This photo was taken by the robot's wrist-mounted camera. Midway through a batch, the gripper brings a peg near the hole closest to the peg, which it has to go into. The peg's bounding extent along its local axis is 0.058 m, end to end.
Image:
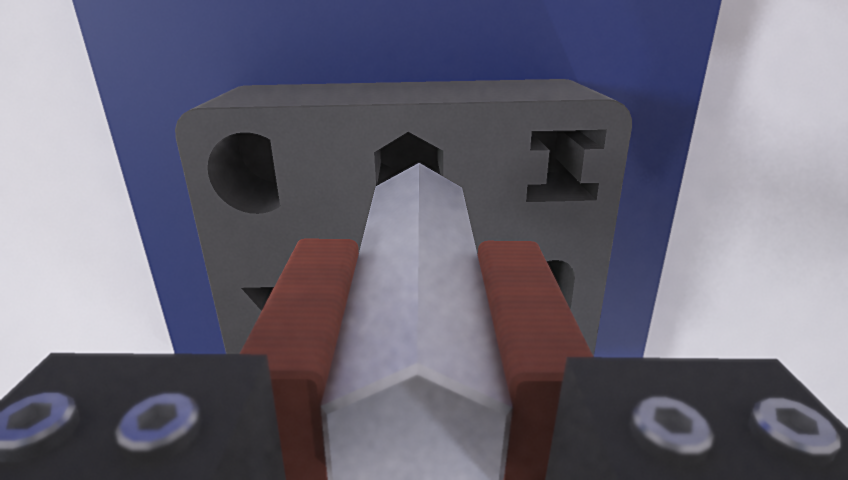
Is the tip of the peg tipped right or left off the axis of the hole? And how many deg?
right, 1 deg
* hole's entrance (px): (409,170)
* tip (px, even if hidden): (418,209)
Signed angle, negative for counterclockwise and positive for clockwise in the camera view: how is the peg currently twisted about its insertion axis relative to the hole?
2°
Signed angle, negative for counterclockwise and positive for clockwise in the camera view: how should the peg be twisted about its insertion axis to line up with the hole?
-2°
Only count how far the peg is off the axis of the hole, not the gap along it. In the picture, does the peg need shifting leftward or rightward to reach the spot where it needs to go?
It needs shifting leftward.
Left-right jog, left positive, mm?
1.7 mm
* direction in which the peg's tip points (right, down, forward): [-0.01, -0.43, 0.90]
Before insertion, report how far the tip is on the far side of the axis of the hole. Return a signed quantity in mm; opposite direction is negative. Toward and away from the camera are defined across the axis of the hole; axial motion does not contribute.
-0.7
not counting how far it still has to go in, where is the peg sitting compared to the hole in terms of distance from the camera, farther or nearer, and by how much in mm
nearer, 0.7 mm
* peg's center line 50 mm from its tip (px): (416,391)
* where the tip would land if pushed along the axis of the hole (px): (416,167)
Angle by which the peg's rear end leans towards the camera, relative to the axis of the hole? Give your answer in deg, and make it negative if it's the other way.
0
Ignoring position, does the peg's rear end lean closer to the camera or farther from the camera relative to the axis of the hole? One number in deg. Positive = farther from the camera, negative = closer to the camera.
0
